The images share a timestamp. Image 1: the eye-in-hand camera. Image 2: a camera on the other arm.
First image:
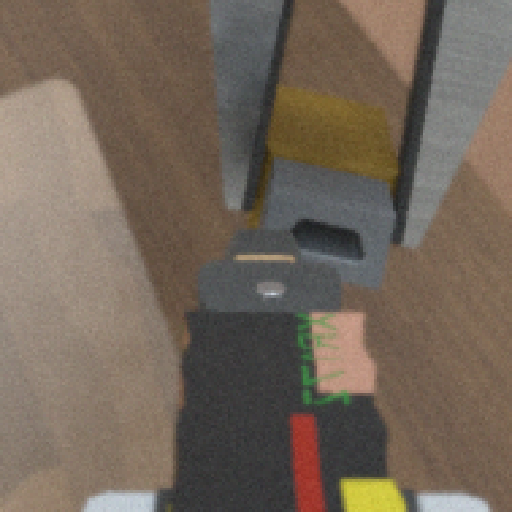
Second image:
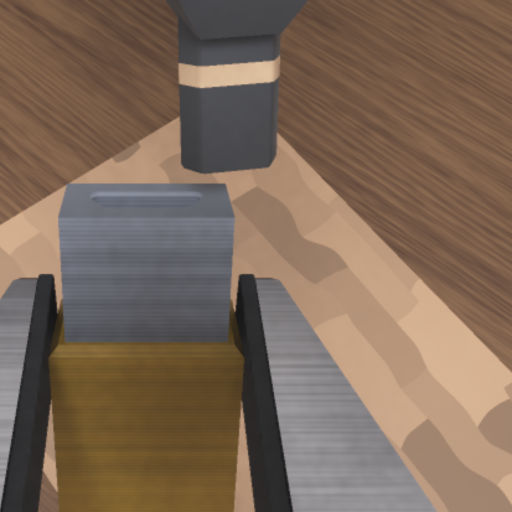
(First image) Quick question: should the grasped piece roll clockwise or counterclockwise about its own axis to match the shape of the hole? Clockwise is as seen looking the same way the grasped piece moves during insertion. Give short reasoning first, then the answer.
Across its leading end, its midline runs from [228, 238] to [297, 239]
Matched to the hole, that would run from [229, 232] to [296, 245]
So it's rolled about 10° counterclockwise
So: clockwise
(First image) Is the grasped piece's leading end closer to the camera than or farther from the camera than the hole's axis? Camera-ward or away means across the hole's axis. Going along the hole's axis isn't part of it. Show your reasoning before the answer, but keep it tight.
The first image: leading end at [263, 239], hole at [326, 240]
The second image: leading end at [232, 166], hole at [146, 199]
Let g be the gap along the axis, d the offset away from the first image's camera, and s the offset to the right in the first image
s ≈ -7.9 mm
In the first image it looks -0.7 mm out along the axis: 0.38 g + 0.92 d + 0.06 s = -0.7
In the second image it looks 3.0 mm out along the axis: 0.94 g + 0.33 d - 0.08 s = 3.0
Solving: g = 3.0 mm, d = -1.5 mm
So: closer
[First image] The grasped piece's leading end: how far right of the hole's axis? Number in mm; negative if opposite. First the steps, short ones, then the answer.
Leading end at [263, 239], hole at [326, 240]
Gap along the axis ≈ 3.1 mm
Pushed straight in, it lands at [263, 229]
Its miss has a component of 62.4 px left
Scale that way ≈ 7.88 px/mm
Offset = 62.4 / 7.88 = 7.9 mm
So: -7.9
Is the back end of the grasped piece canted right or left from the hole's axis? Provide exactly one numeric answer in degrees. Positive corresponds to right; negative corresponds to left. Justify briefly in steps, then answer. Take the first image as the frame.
Leading end at [263, 239]
50 mm back along its center line: [276, 481]
If it were straight, that would be at [251, 474]
The difference has a component of 24.8 px right
At about 11.66 px/mm, that's 24.8 / 11.66 = 2.1 mm
Its back end leans asin(2.1 / 50) = 2° that way, so its leading end points left
So: +2
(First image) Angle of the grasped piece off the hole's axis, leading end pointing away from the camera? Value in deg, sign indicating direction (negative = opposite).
-1
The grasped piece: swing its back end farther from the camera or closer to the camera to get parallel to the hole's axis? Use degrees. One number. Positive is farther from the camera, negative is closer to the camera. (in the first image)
-1
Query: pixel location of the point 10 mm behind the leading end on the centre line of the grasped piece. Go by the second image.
[233, 56]
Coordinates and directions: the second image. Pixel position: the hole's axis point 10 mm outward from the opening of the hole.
[146, 93]
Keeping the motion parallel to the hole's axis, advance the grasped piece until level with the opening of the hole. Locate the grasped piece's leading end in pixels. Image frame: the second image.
[230, 198]
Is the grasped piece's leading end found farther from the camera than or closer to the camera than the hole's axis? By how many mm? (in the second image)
farther, 0.7 mm
